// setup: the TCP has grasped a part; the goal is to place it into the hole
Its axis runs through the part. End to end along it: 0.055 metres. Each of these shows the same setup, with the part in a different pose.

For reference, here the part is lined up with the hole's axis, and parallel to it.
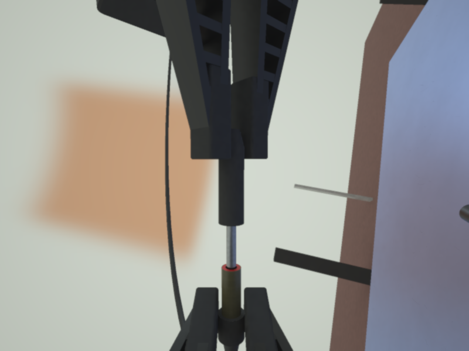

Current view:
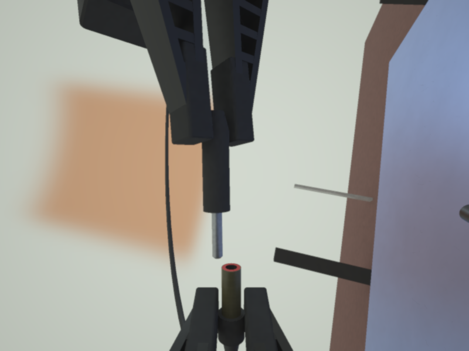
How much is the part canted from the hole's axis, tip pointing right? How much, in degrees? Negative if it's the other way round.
1
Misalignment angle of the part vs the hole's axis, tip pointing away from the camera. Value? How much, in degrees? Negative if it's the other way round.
-1
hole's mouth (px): (231, 267)
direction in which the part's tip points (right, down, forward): [0.02, 1.00, 0.04]
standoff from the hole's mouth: 6.3 mm

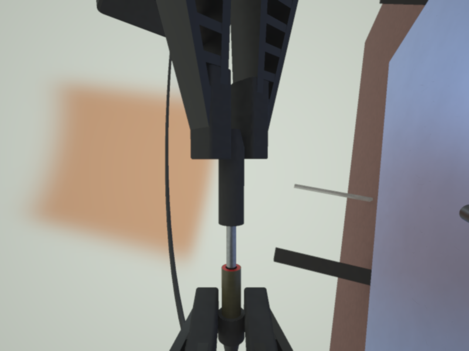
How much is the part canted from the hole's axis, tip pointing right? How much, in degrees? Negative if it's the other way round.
0
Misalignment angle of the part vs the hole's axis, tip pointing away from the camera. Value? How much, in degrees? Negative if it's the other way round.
0
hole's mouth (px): (231, 267)
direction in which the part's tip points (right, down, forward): [0.00, 1.00, 0.06]
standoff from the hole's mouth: 0.2 mm

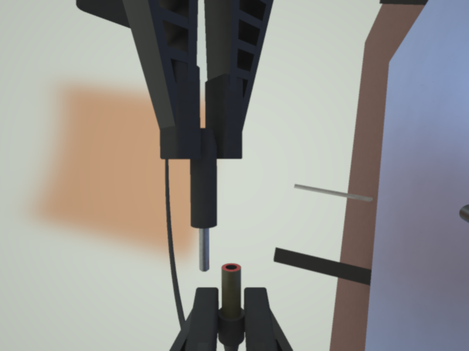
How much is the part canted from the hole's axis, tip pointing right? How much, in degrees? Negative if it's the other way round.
0
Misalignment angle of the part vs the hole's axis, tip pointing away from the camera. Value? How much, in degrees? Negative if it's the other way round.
0
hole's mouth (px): (231, 267)
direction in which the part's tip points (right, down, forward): [0.00, 1.00, 0.06]
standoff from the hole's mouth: 0.1 mm

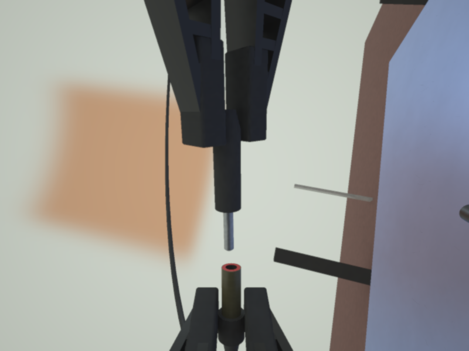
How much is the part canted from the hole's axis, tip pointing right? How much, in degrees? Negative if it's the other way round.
1
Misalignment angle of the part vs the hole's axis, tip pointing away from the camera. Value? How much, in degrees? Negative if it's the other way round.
11
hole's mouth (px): (231, 267)
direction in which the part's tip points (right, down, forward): [0.02, 0.97, 0.25]
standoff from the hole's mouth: 7.1 mm

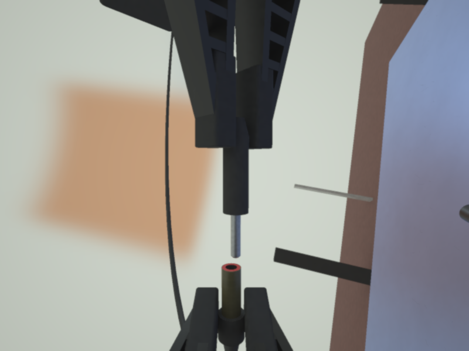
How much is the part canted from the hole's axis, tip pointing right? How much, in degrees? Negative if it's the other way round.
0
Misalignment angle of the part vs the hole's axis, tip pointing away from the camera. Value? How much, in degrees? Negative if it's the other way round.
0
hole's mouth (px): (231, 267)
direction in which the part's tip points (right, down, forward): [0.00, 1.00, 0.06]
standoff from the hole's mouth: 4.4 mm

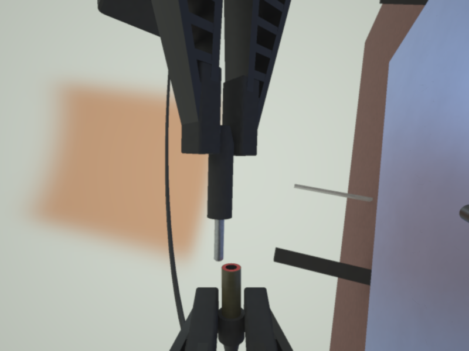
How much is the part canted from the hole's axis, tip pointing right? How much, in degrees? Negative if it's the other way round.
-1
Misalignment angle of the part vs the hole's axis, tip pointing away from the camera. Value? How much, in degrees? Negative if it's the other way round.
-1
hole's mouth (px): (231, 267)
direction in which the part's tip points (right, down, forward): [-0.02, 1.00, 0.04]
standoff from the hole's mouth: 1.9 mm

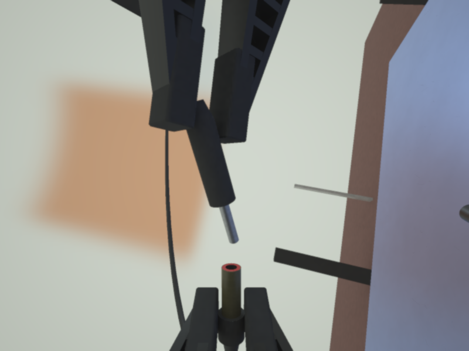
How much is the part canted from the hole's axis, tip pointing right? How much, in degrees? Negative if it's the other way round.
14
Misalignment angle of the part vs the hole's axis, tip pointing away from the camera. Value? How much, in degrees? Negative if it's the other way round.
14
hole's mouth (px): (231, 267)
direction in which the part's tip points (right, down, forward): [0.25, 0.93, 0.29]
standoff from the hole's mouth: 11.0 mm
